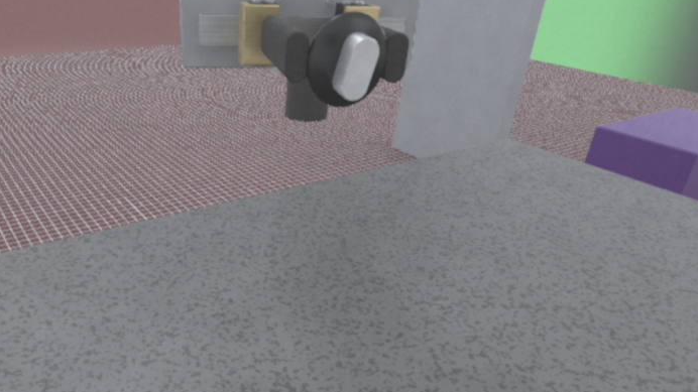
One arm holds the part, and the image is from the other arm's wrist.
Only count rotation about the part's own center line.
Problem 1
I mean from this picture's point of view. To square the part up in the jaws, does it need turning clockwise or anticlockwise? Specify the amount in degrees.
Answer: Anticlockwise, 12°
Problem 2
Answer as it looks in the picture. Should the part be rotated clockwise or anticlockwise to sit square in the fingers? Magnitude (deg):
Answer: Anticlockwise, 12°
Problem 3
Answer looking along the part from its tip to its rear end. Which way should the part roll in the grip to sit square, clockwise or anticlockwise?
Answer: Anticlockwise
